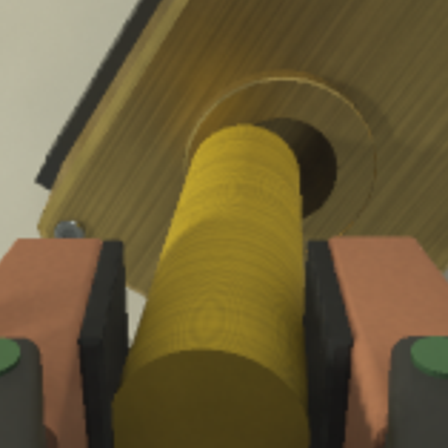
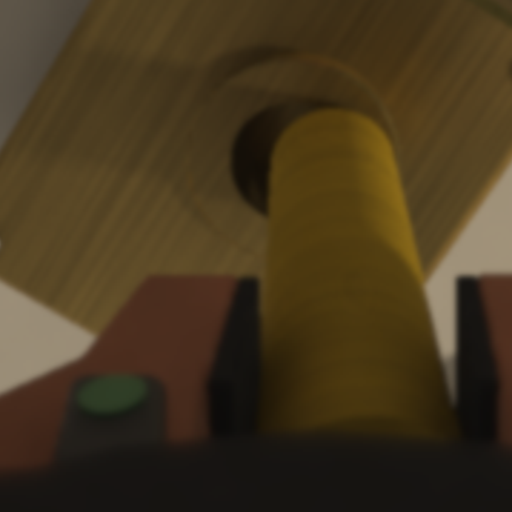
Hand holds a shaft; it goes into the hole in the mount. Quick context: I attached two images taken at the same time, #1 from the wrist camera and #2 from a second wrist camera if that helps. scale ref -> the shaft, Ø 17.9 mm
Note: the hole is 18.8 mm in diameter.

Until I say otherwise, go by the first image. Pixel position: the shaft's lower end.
(244, 178)

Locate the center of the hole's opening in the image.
(280, 172)

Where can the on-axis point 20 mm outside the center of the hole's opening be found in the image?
(290, 227)

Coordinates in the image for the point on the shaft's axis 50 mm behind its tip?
(222, 333)

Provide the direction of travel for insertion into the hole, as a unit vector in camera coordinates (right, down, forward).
[0.00, -0.46, 0.89]

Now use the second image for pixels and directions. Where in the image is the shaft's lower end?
(332, 166)

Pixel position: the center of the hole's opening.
(293, 163)

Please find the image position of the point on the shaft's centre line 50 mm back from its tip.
(351, 374)

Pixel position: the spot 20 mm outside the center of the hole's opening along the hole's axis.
(280, 216)

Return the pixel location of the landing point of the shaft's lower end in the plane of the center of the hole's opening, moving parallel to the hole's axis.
(333, 161)

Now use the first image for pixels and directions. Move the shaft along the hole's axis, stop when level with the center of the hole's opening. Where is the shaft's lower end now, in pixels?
(243, 174)

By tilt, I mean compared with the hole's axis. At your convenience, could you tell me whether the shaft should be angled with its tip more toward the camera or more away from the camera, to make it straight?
Toward

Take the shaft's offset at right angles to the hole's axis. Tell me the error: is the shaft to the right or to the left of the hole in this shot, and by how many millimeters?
To the left, 6 millimeters

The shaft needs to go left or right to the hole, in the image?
Right
